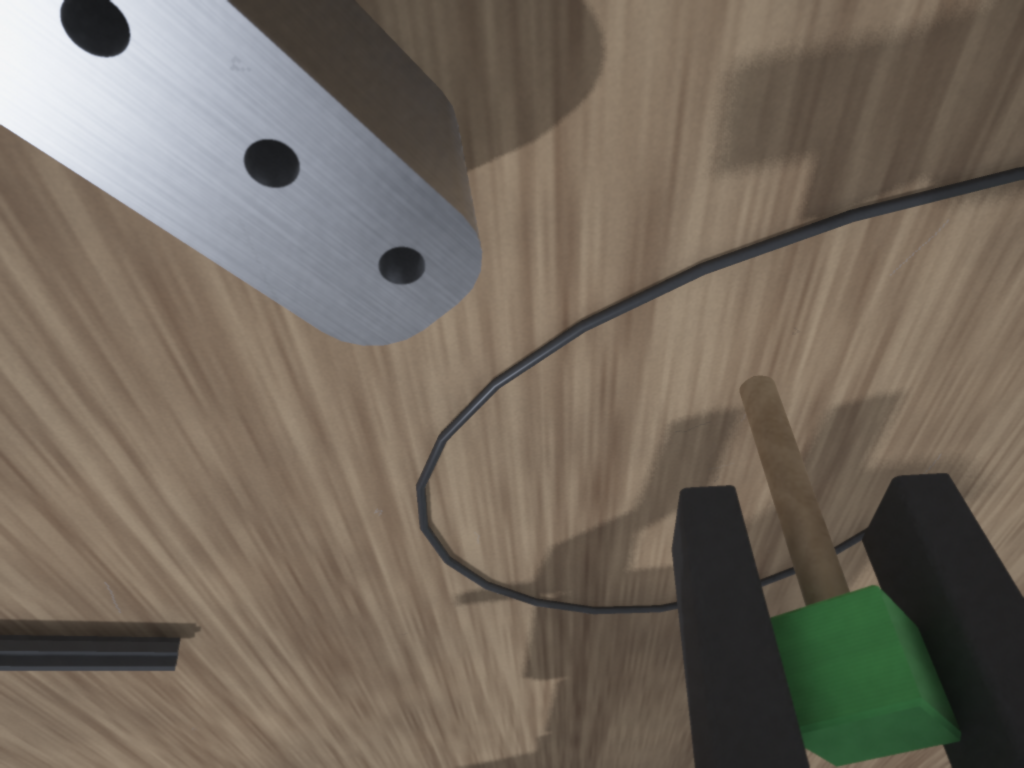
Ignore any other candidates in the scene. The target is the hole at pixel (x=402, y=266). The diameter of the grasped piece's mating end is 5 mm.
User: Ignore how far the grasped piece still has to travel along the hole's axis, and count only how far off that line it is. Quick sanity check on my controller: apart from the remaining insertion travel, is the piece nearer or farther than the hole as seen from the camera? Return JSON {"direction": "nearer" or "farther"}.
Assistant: {"direction": "farther"}
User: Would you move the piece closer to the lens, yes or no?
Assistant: Yes
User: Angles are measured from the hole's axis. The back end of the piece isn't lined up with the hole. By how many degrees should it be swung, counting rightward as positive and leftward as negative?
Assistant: +7°
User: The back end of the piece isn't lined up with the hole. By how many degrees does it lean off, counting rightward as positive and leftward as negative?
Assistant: -7°
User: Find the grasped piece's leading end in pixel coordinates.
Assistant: (756, 385)
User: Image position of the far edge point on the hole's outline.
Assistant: (411, 283)
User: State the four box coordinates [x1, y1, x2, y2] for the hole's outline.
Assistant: [378, 246, 425, 284]
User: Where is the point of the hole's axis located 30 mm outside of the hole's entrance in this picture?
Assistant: (414, 482)
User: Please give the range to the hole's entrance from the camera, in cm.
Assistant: 8.3 cm
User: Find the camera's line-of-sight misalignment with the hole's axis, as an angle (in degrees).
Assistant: 36°
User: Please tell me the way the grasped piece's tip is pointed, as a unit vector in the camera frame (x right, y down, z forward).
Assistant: [-0.01, -0.73, 0.69]
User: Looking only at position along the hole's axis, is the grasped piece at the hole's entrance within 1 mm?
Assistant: yes
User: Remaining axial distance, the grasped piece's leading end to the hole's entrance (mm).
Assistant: 0.4 mm
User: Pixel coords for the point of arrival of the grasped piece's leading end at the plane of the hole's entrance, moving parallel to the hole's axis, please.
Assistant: (755, 383)
